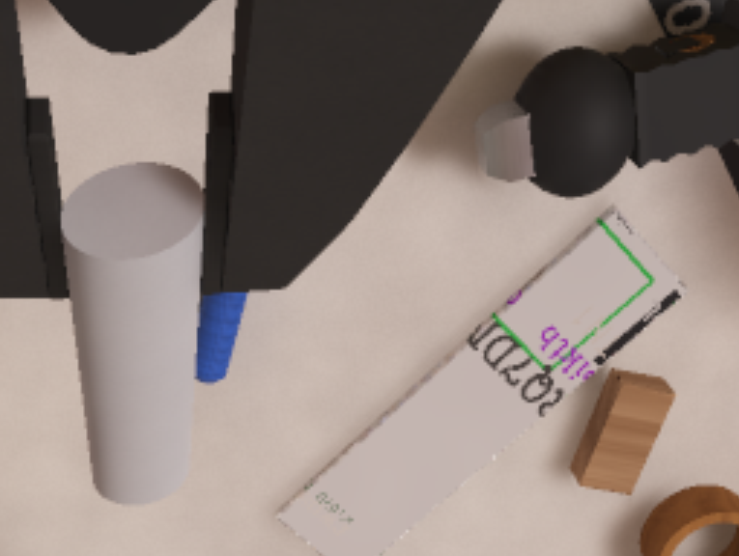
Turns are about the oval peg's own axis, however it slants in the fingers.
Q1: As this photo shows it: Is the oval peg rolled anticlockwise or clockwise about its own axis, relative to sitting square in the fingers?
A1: anticlockwise
